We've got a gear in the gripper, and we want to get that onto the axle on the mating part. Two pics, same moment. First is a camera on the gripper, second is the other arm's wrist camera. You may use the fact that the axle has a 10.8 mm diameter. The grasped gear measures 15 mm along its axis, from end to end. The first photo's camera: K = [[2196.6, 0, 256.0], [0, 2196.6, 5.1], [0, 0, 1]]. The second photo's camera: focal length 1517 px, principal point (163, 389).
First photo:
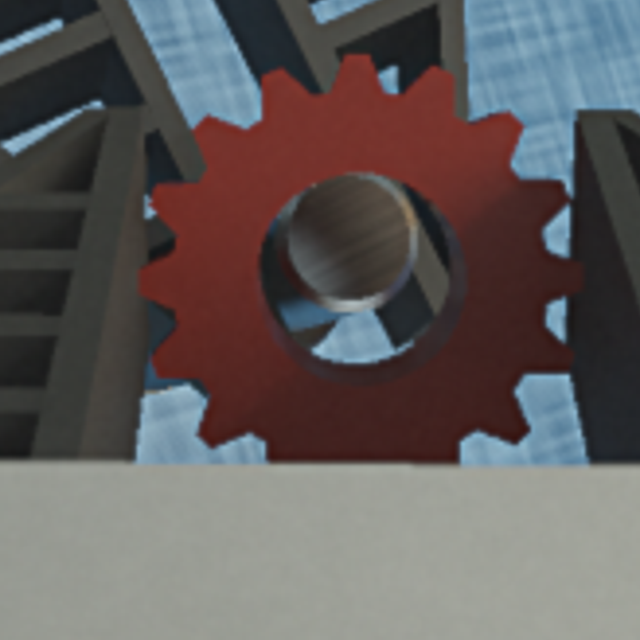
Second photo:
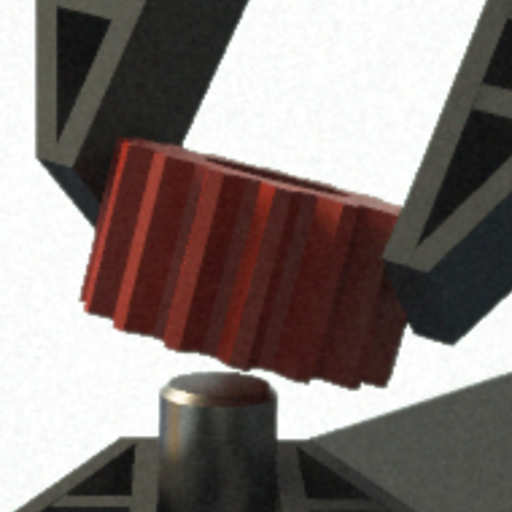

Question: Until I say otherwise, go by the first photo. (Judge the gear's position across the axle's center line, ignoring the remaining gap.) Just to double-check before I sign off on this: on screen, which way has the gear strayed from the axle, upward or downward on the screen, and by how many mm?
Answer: Downward, 2.4 mm

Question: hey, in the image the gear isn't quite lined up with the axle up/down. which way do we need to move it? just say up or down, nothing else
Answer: up

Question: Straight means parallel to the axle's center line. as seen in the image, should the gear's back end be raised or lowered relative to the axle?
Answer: it should be raised.

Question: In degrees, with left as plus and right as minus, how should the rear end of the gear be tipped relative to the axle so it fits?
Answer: -11°

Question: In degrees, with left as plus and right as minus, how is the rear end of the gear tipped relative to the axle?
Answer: +11°

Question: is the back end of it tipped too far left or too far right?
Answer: left
